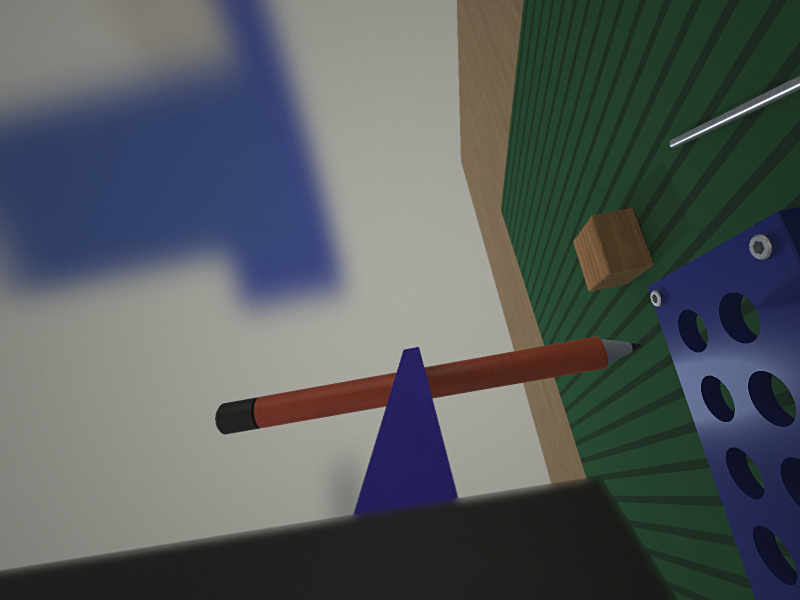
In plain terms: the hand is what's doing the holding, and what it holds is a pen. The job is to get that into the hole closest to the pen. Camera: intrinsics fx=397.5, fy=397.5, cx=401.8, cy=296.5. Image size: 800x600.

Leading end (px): [640, 345]
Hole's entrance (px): [692, 330]
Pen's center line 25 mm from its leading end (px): [554, 360]
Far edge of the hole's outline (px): [679, 333]
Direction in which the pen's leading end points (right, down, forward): [0.98, -0.19, -0.06]
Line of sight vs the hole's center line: 60°
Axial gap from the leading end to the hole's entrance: 14.8 mm
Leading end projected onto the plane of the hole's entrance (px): [691, 336]
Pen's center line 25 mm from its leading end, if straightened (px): [554, 360]

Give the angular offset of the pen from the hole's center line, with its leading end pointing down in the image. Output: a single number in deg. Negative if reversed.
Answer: 0

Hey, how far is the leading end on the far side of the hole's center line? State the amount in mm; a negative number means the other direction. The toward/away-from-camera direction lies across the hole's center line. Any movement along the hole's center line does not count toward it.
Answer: +1.0

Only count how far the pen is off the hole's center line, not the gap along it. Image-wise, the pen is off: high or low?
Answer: Low

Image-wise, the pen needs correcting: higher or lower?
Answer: Higher
